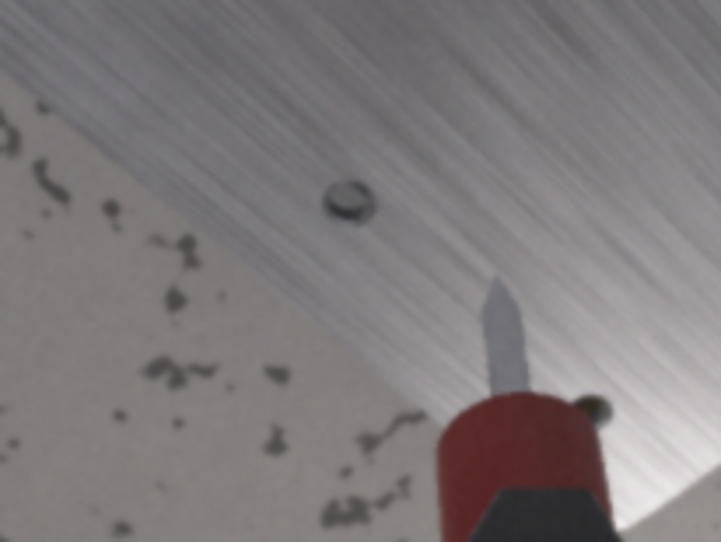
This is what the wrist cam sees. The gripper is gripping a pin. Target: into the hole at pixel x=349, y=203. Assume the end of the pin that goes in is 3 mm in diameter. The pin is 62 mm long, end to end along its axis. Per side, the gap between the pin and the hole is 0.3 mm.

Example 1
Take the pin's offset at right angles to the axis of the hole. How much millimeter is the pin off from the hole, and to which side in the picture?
11.1 mm to the right

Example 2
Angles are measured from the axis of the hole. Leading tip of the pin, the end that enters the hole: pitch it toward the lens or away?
Away
